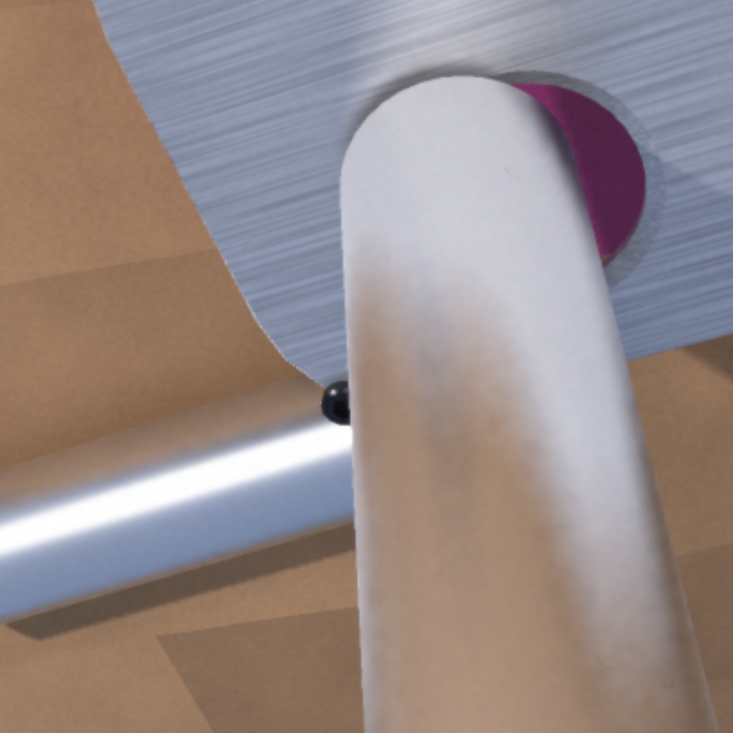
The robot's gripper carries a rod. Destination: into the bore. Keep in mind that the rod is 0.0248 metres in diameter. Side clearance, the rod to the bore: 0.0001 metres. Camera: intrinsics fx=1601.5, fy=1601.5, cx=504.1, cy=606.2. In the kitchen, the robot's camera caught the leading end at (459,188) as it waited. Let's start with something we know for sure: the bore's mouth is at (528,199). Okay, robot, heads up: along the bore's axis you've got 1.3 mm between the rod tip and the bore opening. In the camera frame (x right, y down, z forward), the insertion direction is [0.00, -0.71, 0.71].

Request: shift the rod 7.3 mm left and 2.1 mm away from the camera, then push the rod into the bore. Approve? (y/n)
No. That move goes the wrong way. Swing the rod's tail end 5° left, pivoting on its leading end. Shift the rod 7.3 mm right and 2.1 mm away from the camera. Then guide it straight in.
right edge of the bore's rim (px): (646,201)
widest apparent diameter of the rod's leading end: 237 px
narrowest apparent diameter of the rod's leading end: 210 px
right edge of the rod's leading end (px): (576,183)
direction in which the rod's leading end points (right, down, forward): [-0.10, -0.70, 0.71]
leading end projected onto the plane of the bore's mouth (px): (459,181)
